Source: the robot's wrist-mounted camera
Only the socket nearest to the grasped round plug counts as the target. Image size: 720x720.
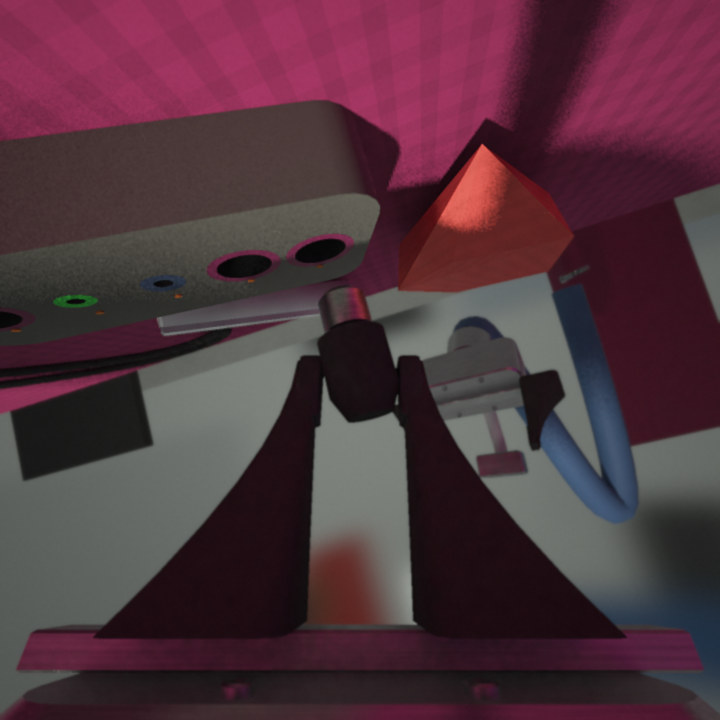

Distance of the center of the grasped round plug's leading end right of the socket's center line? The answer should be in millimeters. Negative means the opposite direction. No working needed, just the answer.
+2.1
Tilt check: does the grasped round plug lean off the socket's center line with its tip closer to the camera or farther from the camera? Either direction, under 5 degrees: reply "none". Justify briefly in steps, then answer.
If it were straight, the grasped round plug would be seen about 74° from end-on
It's seen about 61° from end-on
Its rear end leans 74 - 61 = 13° closer to the camera, so its tip points farther from the camera
Answer: Farther
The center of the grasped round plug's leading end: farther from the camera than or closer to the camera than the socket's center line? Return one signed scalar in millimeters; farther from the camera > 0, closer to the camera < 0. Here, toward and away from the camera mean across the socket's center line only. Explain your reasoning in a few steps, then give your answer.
Tip at (340, 294), socket at (320, 251)
Gap along the axis ≈ 11.5 mm
Pushed straight in, it lands at (330, 258)
Its miss has a component of 8.8 px farther from the camera
Scale that way ≈ 1.37 px/mm
Offset = 8.8 / 1.37 = 6.4 mm
Answer: +6.4
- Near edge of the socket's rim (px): (317, 240)
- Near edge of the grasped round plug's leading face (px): (338, 286)
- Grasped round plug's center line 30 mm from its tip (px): (364, 390)
